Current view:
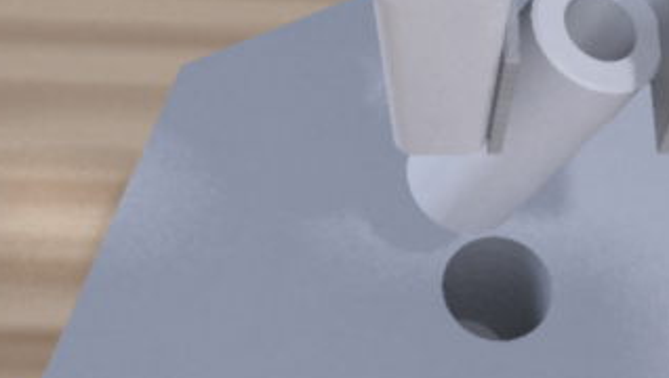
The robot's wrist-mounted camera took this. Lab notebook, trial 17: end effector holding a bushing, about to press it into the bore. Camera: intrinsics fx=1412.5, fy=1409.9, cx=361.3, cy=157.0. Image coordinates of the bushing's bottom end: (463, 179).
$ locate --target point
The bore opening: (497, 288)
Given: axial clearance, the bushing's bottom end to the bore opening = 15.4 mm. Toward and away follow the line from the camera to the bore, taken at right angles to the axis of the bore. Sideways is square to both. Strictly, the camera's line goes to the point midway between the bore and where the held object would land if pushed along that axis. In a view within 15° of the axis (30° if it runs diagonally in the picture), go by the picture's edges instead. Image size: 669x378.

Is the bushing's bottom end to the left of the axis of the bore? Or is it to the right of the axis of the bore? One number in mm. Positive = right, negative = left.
-7.0
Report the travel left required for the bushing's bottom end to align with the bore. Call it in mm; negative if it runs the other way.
-7.0
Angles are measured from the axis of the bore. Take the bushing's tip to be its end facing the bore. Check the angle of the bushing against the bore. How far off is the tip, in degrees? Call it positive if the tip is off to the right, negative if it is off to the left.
-13°
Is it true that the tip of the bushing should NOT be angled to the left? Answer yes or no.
yes
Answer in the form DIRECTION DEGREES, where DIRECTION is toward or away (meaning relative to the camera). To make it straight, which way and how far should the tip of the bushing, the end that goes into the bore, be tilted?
away 6
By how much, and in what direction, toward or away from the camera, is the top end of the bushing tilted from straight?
6° away from the camera
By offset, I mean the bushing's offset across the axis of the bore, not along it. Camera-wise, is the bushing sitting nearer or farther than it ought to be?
farther
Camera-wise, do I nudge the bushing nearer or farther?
nearer
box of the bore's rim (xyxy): [441, 236, 552, 341]
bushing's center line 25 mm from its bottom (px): (576, 53)
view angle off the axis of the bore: 22°
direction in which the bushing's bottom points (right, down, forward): [-0.31, 0.42, 0.85]
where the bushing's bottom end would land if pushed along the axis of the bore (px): (444, 239)
